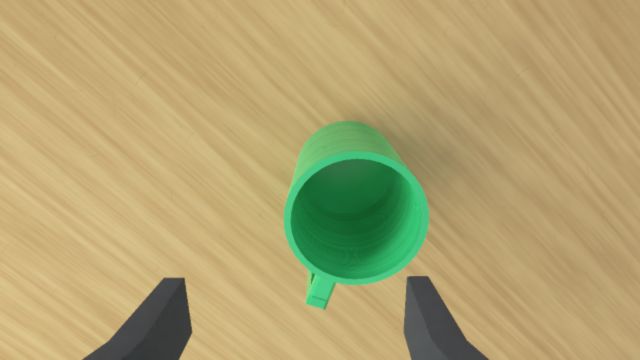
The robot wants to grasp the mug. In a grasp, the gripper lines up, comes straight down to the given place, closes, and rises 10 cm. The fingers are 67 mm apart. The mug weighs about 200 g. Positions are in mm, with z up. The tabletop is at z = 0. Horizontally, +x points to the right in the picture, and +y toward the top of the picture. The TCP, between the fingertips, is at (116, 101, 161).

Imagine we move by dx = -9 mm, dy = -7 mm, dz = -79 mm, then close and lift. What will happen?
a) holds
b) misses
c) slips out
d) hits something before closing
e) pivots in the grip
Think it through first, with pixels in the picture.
Open fingertips: (226, 222) and (356, 221)
Their height above the table: 82 mm
Way in: clear.
The fingers overlap it by 9 mm from their tips.
Width at the pads: 5 mm
Once gripped, the pads press on it about 5° from head-on.
Weight: about 200 g
Center of mass: (346, 197), 31 mm horizontally from the middle of where it's gripped
The pads can hold that.
Answer: a

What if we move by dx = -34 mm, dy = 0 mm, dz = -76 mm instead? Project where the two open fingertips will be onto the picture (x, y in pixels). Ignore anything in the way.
(173, 211) and (306, 209)

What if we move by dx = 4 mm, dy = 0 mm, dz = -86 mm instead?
(253, 204) and (380, 203)
